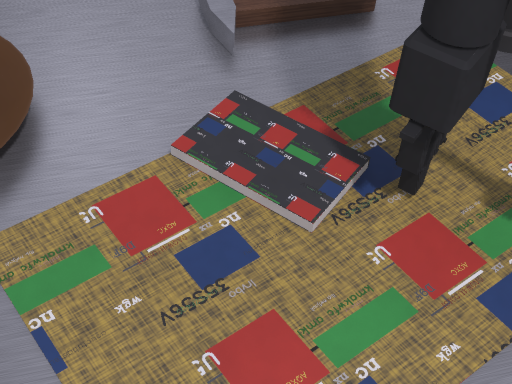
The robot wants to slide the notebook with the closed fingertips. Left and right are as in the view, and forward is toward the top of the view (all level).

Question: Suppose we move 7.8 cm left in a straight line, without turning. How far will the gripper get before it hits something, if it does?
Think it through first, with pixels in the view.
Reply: Path of the gripper's tip: (410, 185) to (312, 181)
Height above the table: 0.8 cm to 0.8 cm
After 4.0 cm, a finger hits the notebook at (354, 175).
Answer: About 4.0 cm
